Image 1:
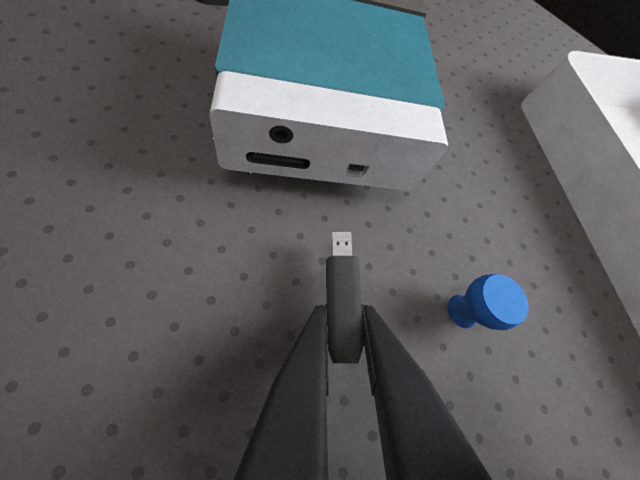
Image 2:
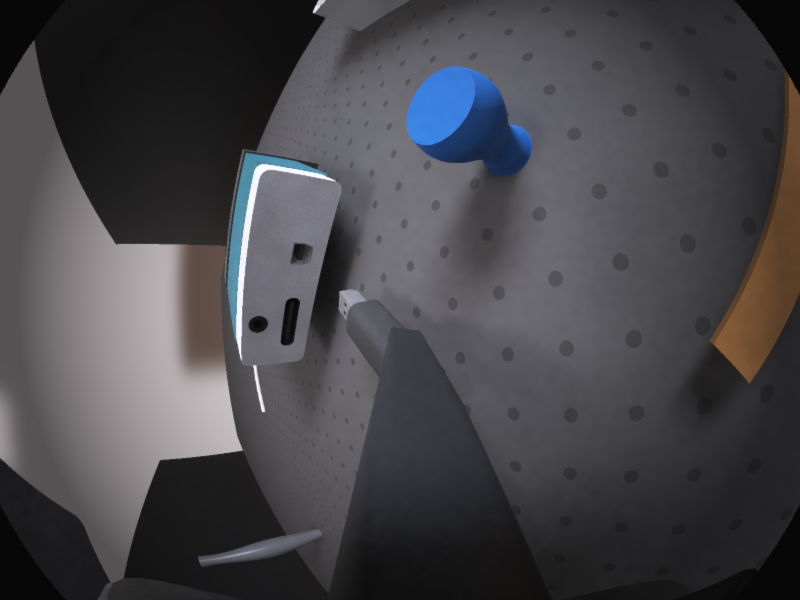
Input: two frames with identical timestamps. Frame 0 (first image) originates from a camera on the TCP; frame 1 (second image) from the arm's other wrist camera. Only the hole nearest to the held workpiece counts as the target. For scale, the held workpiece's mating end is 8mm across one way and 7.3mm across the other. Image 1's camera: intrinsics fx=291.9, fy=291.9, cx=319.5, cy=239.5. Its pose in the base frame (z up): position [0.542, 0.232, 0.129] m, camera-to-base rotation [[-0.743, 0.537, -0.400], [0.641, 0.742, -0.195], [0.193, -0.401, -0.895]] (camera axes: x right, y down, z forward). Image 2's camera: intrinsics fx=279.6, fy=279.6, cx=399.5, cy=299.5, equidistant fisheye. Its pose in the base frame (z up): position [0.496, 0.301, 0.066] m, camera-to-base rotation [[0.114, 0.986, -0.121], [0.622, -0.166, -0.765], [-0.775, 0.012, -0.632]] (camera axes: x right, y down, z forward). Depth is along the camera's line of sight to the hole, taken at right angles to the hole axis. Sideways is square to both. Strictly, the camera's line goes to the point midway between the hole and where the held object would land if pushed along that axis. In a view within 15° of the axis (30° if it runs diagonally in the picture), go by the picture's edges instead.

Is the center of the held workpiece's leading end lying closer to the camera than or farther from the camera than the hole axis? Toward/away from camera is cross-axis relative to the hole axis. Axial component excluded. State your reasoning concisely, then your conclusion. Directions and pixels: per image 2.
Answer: Image 2: leading end at (347, 298), hole at (301, 254)
Image 1: leading end at (341, 234), hole at (356, 170)
Let g be the gap along the axis, d the offset away from image 2's camera, and s the offset to the right in image 2
s ≈ 4.0 mm
In image 2 it looks 23.0 mm out along the axis: 0.48 g + 0.88 d - 0.03 s = 23.0
In image 1 it looks 27.1 mm out along the axis: 0.8 g + 0.25 d + 0.55 s = 27.1
Solving: g = 27.6 mm, d = 11.2 mm
=> Farther

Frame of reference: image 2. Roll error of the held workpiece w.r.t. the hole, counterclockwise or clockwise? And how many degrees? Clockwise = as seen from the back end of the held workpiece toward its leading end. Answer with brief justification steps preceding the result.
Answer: Across its leading end, its midline runs from (338, 300) to (356, 296)
Matched to the hole, that would run from (339, 298) to (356, 298)
So it's rolled about 11° counterclockwise
=> Counterclockwise, 11°

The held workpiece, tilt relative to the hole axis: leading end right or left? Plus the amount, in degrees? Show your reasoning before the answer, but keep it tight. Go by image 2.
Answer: Leading end at (347, 298)
20 mm back along its center line: (374, 330)
If it were straight, that would be at (374, 330)
The difference has a component of 0.0 px right
At about 3.13 px/mm, that's 0.0 / 3.13 = 0.0 mm
Its back end leans asin(0.0 / 20) = 0° that way
=> 0°
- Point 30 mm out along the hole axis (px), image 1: (360, 230)
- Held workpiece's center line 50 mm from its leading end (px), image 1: (345, 356)
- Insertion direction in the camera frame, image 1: [0.00, -0.91, 0.41]
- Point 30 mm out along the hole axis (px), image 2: (326, 289)
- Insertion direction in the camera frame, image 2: [-0.55, -0.52, 0.66]
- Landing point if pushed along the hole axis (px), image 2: (322, 266)
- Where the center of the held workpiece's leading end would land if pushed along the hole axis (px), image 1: (339, 183)
